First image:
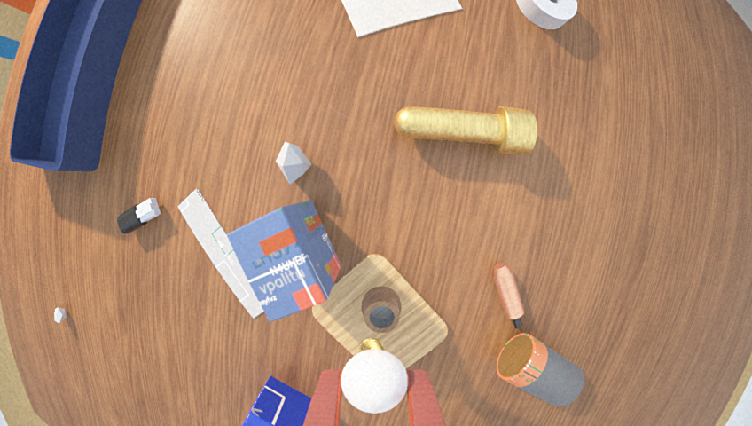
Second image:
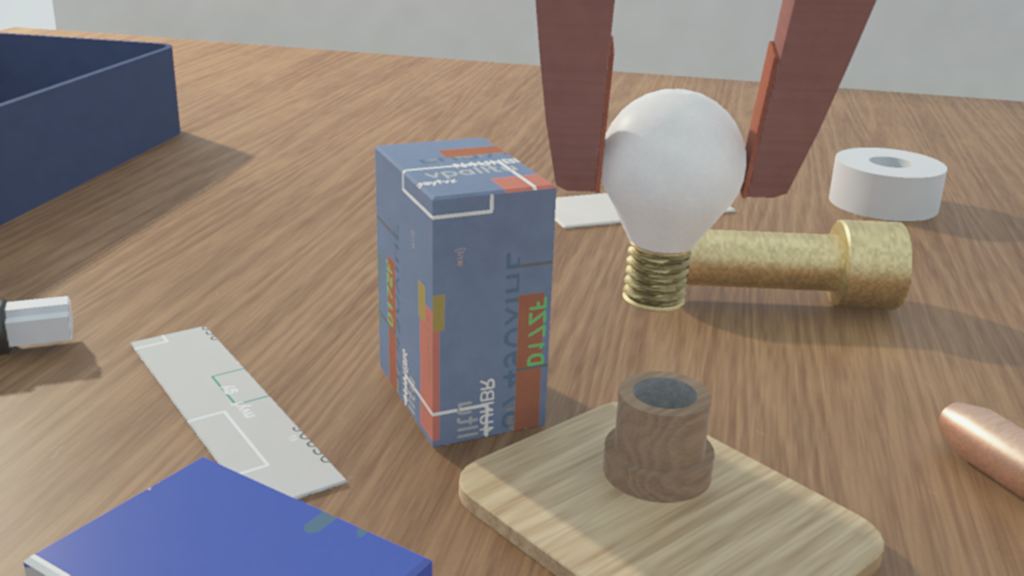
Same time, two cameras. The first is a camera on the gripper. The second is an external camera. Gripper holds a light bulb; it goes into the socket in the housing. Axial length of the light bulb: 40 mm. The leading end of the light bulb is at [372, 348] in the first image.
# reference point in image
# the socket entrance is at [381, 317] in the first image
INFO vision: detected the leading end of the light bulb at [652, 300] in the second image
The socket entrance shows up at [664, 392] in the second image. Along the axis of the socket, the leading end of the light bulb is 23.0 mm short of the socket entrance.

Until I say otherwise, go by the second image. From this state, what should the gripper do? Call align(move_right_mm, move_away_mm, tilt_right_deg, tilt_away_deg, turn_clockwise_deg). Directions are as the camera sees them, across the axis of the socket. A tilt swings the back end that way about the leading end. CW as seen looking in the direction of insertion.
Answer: align(4.0, 6.7, -3, -1, 0)
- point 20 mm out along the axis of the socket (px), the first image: [382, 334]
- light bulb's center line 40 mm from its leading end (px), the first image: [376, 401]
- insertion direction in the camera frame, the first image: [0.00, -0.09, 1.00]
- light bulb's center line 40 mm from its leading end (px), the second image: [682, 91]
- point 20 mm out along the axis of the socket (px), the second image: [673, 303]
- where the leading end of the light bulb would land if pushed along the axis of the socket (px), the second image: [643, 406]
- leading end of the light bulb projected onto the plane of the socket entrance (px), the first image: [372, 327]
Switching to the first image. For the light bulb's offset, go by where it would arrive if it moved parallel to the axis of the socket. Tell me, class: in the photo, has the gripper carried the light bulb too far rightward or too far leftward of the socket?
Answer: It has carried it too far leftward.
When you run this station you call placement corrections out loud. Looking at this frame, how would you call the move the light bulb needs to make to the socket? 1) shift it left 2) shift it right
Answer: 2
